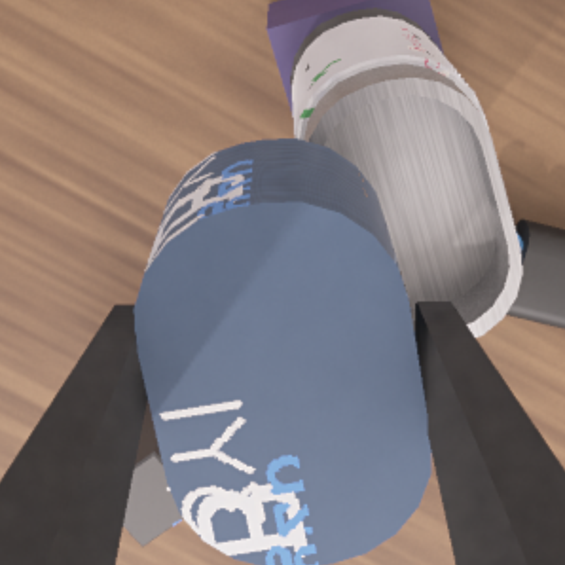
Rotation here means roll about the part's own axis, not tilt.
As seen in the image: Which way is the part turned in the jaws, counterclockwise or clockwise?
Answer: counterclockwise
